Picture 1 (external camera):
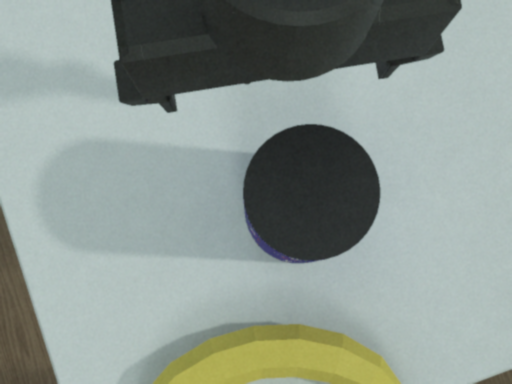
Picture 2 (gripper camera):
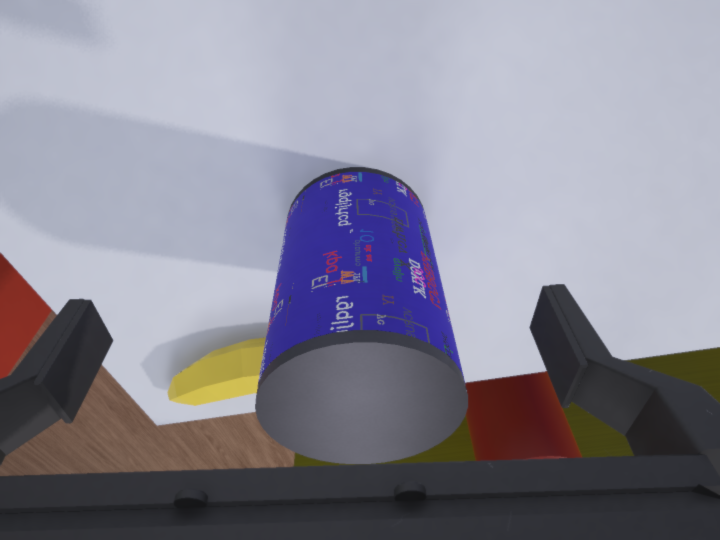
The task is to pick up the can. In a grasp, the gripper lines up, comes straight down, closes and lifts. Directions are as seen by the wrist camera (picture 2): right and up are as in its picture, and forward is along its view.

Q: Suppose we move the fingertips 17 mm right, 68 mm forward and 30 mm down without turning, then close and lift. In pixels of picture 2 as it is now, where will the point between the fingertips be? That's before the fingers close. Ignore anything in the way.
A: (377, 373)

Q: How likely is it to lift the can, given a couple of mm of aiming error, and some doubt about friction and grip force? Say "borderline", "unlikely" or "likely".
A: likely

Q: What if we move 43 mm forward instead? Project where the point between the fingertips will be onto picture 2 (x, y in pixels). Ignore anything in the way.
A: (330, 300)

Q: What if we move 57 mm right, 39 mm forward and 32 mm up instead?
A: (499, 208)
